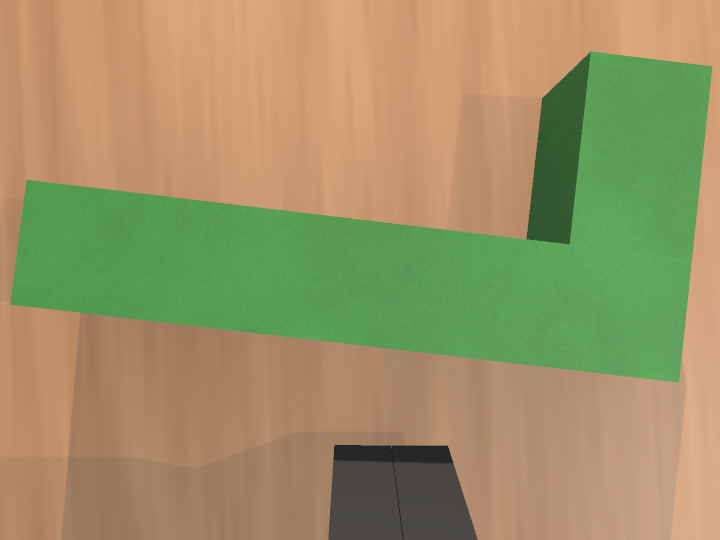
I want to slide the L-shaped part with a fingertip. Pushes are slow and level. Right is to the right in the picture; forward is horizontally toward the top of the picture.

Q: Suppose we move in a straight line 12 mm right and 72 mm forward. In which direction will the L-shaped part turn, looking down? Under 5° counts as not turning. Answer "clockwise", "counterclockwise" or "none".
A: counterclockwise
